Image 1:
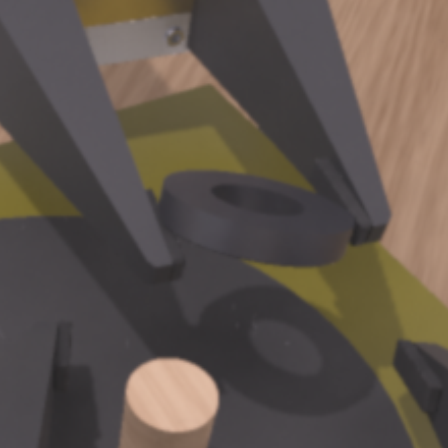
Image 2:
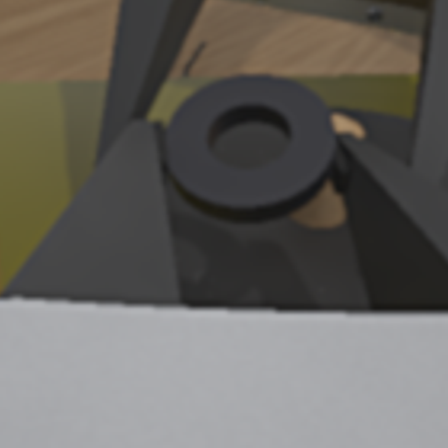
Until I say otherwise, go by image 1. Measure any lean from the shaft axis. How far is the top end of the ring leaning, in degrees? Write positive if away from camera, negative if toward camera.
+24°

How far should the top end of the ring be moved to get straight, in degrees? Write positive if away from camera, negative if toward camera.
-24°

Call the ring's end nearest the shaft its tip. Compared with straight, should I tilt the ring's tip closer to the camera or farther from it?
Farther from the camera.

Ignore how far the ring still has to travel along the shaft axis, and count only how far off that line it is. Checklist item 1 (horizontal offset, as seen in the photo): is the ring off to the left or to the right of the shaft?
Right

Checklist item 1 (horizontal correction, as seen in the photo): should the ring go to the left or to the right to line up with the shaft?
Left

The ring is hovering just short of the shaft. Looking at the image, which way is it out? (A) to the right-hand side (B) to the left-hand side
A

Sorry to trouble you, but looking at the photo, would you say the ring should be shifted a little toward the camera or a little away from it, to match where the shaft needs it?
toward

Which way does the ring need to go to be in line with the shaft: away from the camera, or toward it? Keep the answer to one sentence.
It needs to go toward the camera.

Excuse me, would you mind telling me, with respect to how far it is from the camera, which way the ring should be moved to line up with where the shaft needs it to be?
Nearer the camera

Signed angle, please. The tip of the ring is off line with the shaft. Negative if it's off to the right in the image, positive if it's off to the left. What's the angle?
2°

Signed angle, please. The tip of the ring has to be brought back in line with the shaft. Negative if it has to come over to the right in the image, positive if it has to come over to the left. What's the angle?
-2°

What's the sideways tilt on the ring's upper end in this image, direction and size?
Right, 2°
